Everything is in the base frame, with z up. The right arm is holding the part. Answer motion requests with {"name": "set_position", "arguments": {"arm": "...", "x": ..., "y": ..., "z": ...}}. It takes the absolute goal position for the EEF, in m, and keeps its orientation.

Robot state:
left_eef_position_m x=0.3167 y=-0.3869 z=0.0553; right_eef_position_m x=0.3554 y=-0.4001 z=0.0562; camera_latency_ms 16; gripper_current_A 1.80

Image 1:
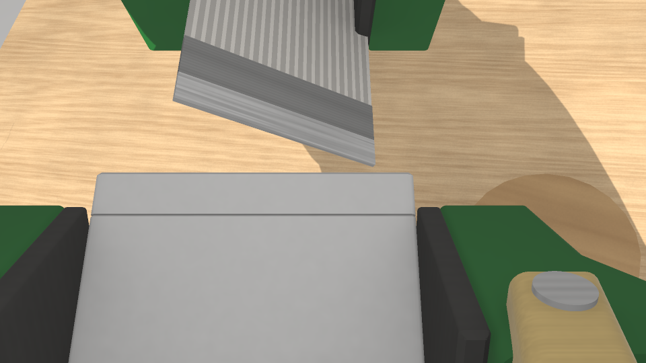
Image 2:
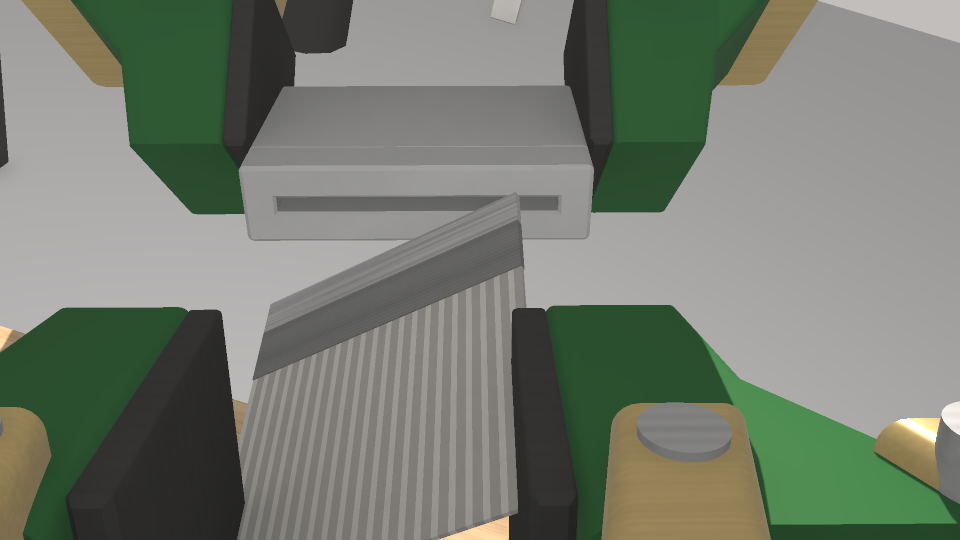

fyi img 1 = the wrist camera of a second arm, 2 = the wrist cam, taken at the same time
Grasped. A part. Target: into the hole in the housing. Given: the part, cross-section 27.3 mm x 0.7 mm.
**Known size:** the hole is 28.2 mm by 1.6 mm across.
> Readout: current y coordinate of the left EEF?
-0.3869 m
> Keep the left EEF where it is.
{"name": "set_position", "arguments": {"arm": "left", "x": 0.3167, "y": -0.3869, "z": 0.0553}}
